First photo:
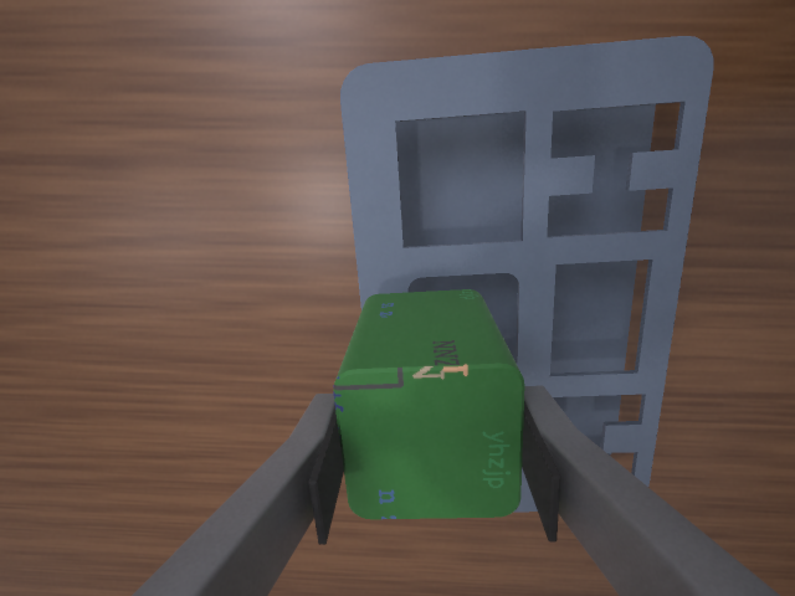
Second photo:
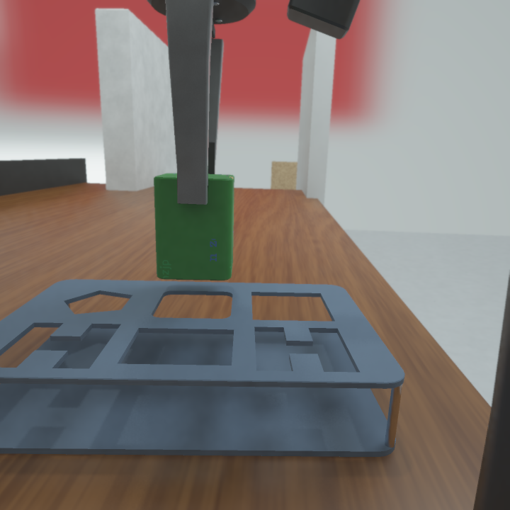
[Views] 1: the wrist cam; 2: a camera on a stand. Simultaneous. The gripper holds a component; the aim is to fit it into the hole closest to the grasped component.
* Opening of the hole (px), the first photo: (463, 327)
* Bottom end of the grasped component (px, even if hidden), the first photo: (425, 346)
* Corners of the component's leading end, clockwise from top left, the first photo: (364, 296), (481, 289), (482, 393), (374, 397)
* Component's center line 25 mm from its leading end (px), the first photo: (426, 373)
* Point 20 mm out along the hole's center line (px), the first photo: (468, 343)
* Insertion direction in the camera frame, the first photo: [0.04, -0.31, 0.95]
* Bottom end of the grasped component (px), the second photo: (197, 269)
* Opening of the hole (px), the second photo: (194, 303)
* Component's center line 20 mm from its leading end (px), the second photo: (197, 244)
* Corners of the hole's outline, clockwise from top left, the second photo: (165, 290), (233, 291), (230, 318), (149, 317)
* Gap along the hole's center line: 20 mm
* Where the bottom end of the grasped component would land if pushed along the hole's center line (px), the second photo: (197, 294)
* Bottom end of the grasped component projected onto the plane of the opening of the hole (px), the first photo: (424, 329)
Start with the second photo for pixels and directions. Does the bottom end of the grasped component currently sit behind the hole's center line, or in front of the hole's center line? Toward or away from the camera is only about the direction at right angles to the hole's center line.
Behind
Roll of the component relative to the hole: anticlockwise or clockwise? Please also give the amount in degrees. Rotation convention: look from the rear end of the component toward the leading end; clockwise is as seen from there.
0 degrees
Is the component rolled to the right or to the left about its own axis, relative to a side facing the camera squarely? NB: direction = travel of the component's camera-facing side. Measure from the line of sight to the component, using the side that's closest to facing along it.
Left
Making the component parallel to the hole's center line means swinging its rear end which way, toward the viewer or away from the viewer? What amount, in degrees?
0 degrees
